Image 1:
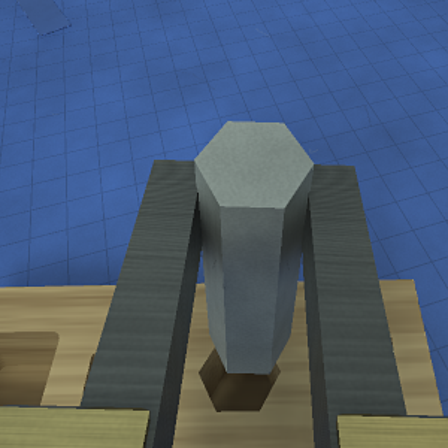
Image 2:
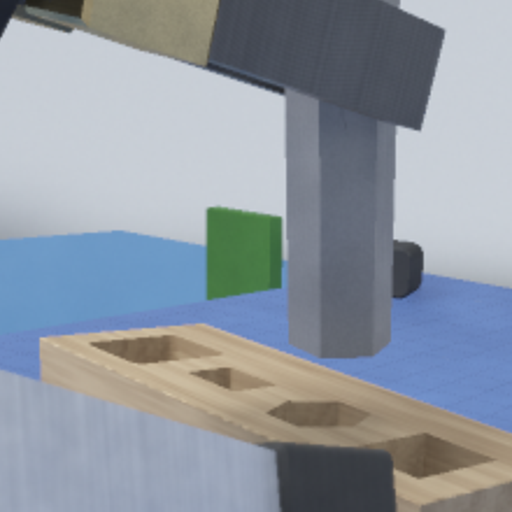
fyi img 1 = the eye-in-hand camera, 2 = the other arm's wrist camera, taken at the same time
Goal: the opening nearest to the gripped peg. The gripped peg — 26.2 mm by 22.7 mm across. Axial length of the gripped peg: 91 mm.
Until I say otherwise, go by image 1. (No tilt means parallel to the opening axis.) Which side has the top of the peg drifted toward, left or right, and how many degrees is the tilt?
Right, 3°
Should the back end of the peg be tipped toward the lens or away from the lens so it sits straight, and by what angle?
Away from the lens, 6°
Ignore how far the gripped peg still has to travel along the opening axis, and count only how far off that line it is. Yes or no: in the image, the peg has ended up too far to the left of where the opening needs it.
No
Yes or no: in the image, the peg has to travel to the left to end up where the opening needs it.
Yes
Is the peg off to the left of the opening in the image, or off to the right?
It's off to the right.
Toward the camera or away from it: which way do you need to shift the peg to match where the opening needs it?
Toward
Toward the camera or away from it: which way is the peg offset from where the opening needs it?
Away
